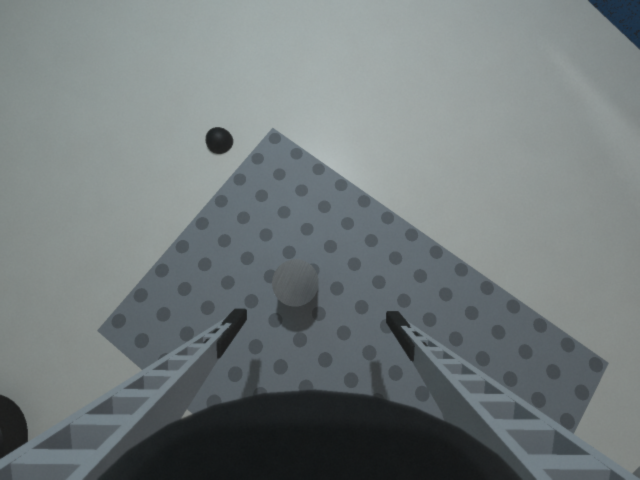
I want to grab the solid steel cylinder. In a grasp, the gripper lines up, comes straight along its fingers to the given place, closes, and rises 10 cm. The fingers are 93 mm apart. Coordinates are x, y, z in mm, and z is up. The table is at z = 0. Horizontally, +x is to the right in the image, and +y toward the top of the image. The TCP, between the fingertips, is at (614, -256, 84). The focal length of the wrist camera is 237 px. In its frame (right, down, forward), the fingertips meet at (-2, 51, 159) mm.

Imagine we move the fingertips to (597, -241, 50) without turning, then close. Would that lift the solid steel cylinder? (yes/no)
no

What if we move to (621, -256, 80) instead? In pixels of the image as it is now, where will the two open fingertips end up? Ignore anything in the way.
(259, 313) and (394, 315)

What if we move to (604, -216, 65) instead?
(244, 258) and (364, 260)

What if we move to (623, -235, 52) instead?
(271, 282) and (384, 284)

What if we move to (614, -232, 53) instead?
(259, 278) and (373, 280)

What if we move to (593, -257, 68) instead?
(224, 312) and (351, 314)

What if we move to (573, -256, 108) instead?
(162, 320) and (326, 323)

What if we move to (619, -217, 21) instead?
(273, 263) and (370, 264)
